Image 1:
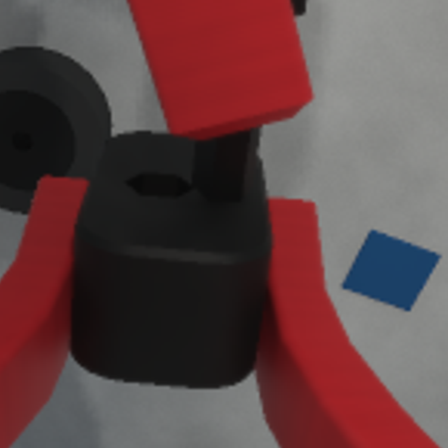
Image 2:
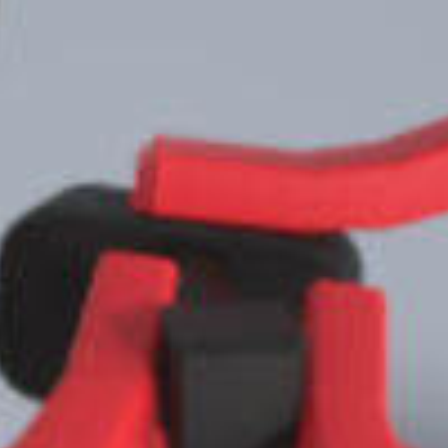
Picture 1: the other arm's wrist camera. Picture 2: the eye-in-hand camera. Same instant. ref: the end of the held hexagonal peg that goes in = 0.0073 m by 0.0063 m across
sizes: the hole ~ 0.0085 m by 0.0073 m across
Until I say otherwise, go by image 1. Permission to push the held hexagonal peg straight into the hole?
No. Swing the held hexagonal peg's rear end 16° away from the camera, pivoting on its tip. Twist it 7° clockwise, as seen from its rear end. Shift the held hexagonal peg 7.3 mm left and 0.7 mm away from the camera. Then slide it straight in.
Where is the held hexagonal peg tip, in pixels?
(222, 185)
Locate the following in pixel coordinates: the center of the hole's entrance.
(159, 184)
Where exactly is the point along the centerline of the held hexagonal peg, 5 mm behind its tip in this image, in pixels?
(226, 150)
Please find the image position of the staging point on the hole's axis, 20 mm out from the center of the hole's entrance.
(173, 16)
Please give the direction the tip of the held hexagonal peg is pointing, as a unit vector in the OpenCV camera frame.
[-0.05, 0.77, 0.64]
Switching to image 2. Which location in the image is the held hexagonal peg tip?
(190, 285)
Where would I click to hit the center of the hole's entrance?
(175, 351)
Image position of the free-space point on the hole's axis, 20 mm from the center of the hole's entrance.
(135, 413)
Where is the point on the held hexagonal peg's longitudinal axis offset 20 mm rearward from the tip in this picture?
(214, 345)
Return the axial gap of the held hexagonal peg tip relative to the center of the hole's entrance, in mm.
1.0 mm
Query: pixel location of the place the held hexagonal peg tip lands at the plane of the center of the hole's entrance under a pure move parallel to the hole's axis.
(192, 283)
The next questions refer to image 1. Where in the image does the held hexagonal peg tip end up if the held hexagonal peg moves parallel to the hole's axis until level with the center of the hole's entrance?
(221, 193)
